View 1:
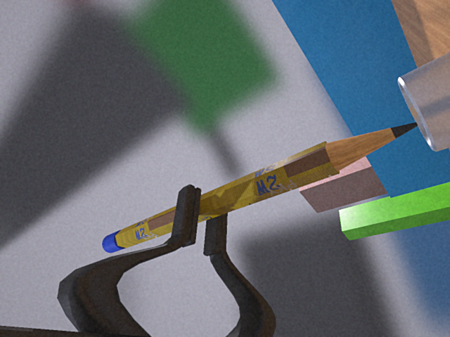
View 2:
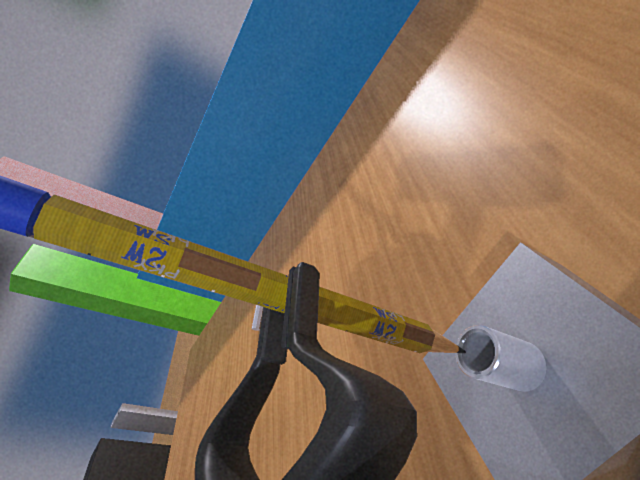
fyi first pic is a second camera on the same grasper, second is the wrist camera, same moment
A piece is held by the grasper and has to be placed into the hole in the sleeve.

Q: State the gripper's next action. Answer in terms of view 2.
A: Shift the piece 1.4 mm up in the image and 3.8 mm toward the camera. Then slide it straight in.
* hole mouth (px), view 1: [414, 114]
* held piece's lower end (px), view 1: [417, 123]
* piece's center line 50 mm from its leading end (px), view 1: [235, 194]
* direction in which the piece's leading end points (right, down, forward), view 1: [0.75, -0.36, -0.55]
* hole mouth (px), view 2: [475, 350]
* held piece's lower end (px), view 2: [464, 351]
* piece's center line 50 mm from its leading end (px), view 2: [338, 311]
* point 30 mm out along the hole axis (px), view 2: [404, 327]
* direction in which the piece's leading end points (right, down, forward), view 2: [0.84, 0.35, 0.42]
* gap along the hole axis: 0.2 mm
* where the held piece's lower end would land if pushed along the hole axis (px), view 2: [465, 352]
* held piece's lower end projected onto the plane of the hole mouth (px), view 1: [417, 123]
